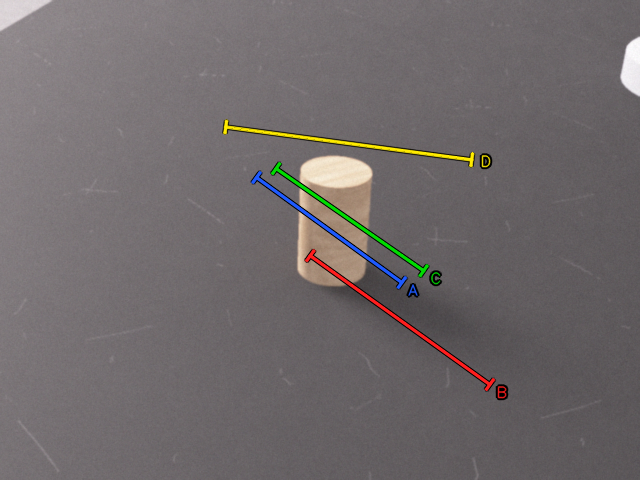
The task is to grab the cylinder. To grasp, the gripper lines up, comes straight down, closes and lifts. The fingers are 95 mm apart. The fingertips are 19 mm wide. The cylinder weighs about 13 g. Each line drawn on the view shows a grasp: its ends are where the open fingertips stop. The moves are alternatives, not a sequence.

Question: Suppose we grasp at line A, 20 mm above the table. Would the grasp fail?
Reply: No.

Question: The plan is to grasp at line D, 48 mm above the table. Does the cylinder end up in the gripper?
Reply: No

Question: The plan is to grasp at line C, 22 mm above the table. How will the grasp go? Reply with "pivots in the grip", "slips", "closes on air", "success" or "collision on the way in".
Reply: success
